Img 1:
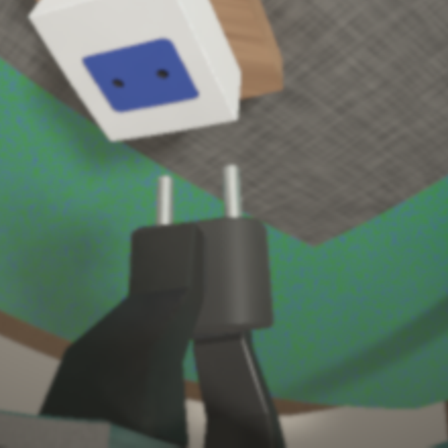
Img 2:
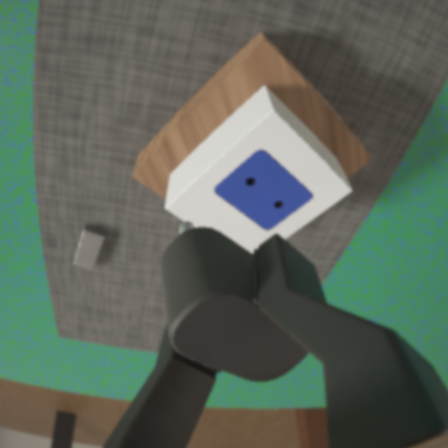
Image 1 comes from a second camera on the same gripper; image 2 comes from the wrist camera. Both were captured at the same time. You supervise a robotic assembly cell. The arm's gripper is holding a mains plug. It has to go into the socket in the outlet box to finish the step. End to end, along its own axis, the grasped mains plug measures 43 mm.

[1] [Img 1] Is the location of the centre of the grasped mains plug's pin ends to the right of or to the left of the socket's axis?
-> Right

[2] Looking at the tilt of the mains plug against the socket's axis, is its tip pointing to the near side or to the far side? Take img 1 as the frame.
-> Near side

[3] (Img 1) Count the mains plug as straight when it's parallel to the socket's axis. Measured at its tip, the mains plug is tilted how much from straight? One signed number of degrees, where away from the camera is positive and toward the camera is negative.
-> -13.3°

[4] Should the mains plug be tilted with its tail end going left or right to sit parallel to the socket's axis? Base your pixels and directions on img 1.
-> Left

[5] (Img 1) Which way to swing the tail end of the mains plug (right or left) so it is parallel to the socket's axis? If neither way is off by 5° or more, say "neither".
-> Left

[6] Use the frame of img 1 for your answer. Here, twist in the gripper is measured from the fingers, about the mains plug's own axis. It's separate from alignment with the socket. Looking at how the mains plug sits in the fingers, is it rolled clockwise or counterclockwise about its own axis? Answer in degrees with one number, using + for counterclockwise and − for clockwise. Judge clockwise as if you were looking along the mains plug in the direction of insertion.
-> 0.2

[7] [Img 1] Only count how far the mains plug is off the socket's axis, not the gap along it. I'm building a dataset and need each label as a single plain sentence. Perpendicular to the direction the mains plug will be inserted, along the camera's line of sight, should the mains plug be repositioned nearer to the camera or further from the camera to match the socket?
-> It should be repositioned further from the camera.

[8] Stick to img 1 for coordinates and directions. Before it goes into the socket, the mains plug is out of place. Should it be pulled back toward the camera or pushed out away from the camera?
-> Pushed out
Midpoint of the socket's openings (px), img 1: (139, 78)
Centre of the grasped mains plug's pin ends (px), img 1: (197, 173)
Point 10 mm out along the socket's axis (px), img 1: (133, 96)
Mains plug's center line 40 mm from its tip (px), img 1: (199, 319)
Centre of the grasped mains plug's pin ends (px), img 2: (210, 242)
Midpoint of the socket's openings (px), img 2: (265, 193)
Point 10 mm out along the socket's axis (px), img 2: (267, 207)
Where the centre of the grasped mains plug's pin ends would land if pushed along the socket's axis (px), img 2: (211, 155)
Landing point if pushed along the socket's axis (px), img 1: (215, 57)
